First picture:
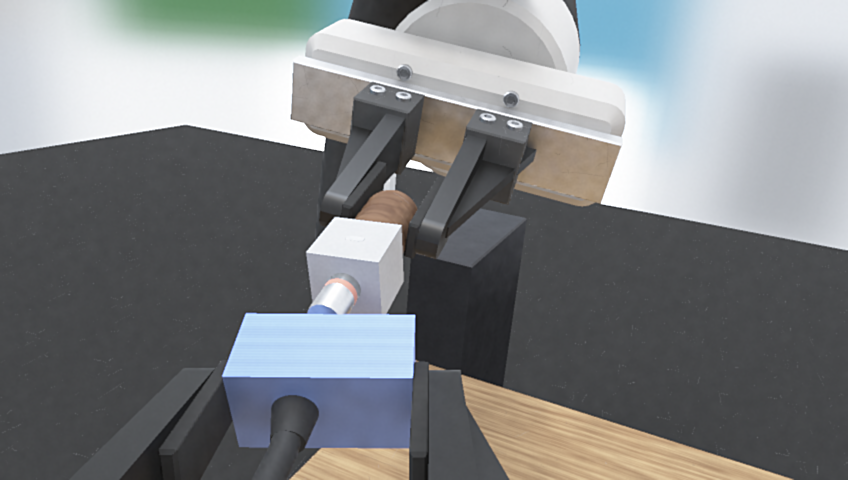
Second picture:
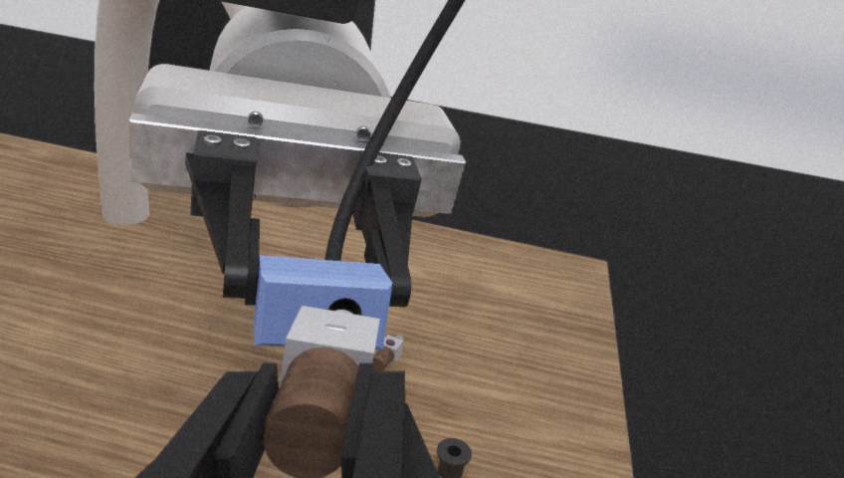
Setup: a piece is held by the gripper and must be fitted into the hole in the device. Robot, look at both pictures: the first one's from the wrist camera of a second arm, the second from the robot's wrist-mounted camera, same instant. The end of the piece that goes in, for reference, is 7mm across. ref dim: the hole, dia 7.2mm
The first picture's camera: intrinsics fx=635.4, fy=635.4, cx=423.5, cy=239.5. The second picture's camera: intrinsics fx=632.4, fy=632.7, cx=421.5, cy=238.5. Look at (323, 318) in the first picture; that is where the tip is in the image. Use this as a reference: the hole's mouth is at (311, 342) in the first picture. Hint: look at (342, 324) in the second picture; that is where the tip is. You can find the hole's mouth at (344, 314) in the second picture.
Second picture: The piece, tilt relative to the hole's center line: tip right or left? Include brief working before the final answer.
Tip at (342, 324)
30 mm back along its center line: (320, 395)
If it were straight, that would be at (367, 392)
The difference has a component of 45.1 px left
At about 6.09 px/mm, that's 45.1 / 6.09 = 7.4 mm
Its back end leans asin(7.4 / 30) = 14° that way, so its tip points right
Answer: right
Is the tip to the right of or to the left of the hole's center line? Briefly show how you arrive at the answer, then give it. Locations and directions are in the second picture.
Tip at (342, 324), hole at (344, 314)
Gap along the axis ≈ 6.4 mm
Pushed straight in, it lands at (338, 313)
Its miss has a component of 5.3 px left
Scale that way ≈ 4.56 px/mm
Offset = 5.3 / 4.56 = 1.2 mm
Answer: left
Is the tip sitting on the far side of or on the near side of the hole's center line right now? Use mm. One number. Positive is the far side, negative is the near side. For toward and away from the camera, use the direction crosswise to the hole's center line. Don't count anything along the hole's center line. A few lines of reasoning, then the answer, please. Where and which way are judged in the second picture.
The second picture: tip at (342, 324), hole at (344, 314)
The first picture: tip at (323, 318), hole at (311, 342)
Let g be the gap along the axis, d the offset away from the second picture's camera, and s the offset to the right in the second picture
s ≈ -1.2 mm
In the second picture it looks 1.7 mm out along the axis: 0.39 g + 0.92 d + 0.01 s = 1.7
In the first picture it looks 4.8 mm out along the axis: 0.69 g - 0.71 d + 0.14 s = 4.8
Solving: g = 6.3 mm, d = -0.8 mm
Answer: -0.8
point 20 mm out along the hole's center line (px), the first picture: (326, 276)
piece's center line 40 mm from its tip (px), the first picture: (389, 219)
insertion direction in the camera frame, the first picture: [-0.01, 0.55, -0.84]
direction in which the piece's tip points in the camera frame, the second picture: [0.00, -0.27, 0.96]
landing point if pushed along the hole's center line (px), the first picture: (318, 341)
